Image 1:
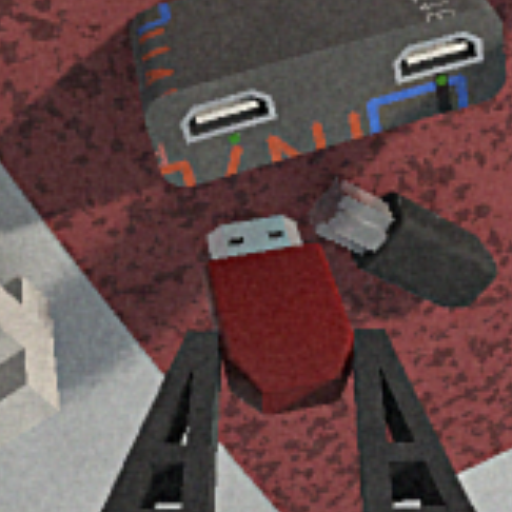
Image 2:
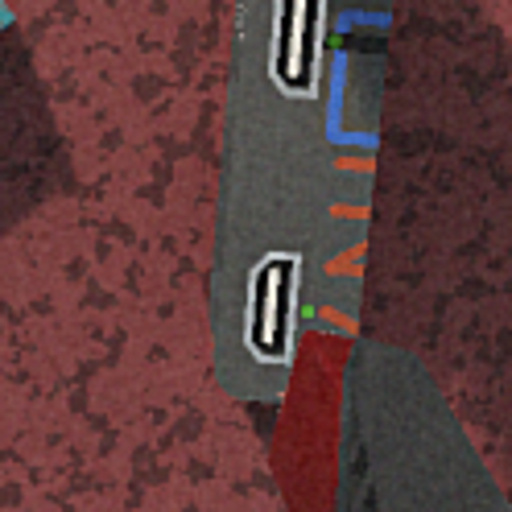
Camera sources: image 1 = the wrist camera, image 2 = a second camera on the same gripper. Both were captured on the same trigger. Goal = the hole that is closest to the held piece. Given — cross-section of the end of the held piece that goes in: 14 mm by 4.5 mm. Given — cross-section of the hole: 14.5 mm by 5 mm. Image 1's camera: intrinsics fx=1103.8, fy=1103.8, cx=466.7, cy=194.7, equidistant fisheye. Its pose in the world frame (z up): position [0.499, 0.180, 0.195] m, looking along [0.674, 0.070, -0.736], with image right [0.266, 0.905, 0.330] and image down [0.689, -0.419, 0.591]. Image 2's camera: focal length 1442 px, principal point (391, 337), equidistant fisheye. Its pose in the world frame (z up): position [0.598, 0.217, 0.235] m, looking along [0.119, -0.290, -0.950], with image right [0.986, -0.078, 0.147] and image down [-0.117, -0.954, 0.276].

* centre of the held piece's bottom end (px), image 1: (250, 229)
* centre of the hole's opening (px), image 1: (227, 114)
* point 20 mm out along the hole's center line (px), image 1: (247, 180)
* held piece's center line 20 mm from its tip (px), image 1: (279, 324)
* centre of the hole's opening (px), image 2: (271, 308)
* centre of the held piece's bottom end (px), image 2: (304, 381)
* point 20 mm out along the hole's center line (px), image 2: (281, 347)
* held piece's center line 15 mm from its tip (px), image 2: (328, 421)
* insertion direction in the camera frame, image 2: [-0.15, -0.28, 0.95]
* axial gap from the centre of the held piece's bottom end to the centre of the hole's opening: 29 mm
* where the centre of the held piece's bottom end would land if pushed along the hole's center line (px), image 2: (286, 320)
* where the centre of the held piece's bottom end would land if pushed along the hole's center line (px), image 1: (221, 127)
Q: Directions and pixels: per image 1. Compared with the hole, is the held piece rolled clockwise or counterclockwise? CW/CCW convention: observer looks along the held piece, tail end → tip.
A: clockwise
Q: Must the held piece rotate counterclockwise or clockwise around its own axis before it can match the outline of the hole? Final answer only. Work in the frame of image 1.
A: counterclockwise
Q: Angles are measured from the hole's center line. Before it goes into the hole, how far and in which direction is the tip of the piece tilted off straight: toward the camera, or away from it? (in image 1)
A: 5.3° toward the camera
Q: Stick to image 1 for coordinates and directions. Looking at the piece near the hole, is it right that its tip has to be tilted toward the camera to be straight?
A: No
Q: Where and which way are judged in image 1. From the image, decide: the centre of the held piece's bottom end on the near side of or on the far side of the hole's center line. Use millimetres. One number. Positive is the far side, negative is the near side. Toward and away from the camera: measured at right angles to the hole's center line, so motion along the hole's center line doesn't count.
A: 2
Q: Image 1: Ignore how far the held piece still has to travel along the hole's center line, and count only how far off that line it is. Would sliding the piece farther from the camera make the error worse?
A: Yes
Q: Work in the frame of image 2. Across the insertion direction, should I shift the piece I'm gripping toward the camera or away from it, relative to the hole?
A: I should shift it toward the camera.
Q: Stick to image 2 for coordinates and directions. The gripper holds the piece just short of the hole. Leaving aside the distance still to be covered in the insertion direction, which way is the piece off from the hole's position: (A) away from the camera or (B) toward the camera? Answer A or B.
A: A
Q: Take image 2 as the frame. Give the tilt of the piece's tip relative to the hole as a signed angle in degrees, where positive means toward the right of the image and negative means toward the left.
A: -4.9°
